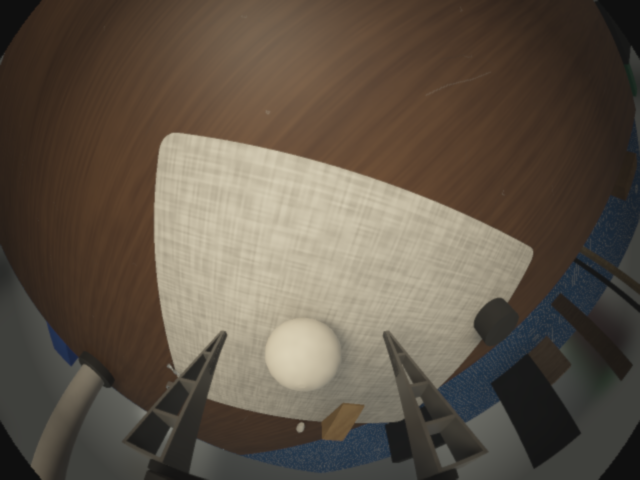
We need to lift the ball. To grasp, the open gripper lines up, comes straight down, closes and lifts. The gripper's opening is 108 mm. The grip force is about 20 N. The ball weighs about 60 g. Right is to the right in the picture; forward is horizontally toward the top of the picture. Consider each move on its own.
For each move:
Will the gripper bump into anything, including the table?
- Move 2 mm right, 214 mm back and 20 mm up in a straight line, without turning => No.
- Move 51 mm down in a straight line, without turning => Yes.
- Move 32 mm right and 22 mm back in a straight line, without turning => Yes.
